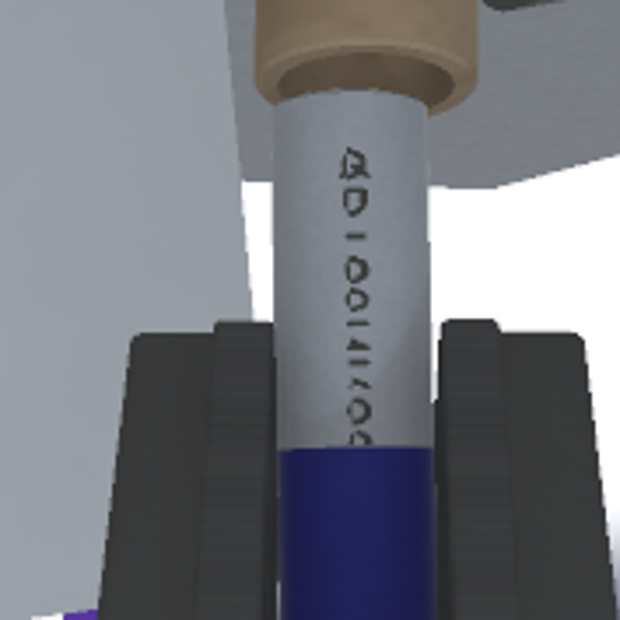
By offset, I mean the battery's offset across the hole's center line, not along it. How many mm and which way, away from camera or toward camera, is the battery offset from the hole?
2.9 mm away from the camera.

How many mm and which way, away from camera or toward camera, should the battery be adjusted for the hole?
2.9 mm toward the camera.

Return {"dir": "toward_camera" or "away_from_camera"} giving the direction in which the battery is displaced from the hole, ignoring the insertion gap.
{"dir": "away_from_camera"}

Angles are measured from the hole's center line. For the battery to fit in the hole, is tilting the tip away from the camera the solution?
Yes

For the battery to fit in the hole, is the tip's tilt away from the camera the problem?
No

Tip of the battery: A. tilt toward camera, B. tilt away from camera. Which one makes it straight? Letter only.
B

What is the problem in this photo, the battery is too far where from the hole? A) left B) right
A

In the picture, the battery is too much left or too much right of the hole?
Too much left
